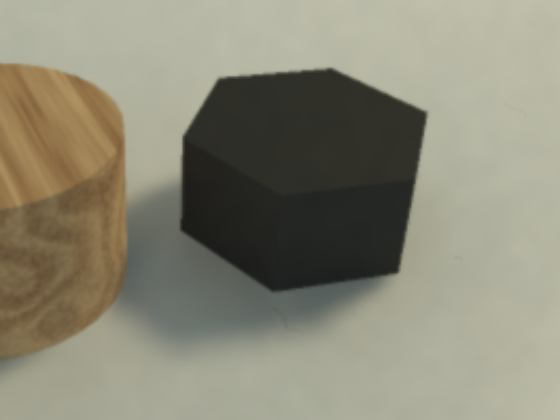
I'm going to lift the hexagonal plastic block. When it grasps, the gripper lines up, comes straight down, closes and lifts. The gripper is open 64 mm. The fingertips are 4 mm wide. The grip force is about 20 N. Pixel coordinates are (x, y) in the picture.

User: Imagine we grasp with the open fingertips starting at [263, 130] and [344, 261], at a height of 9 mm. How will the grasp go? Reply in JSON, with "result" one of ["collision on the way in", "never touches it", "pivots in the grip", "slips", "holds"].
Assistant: {"result": "holds"}
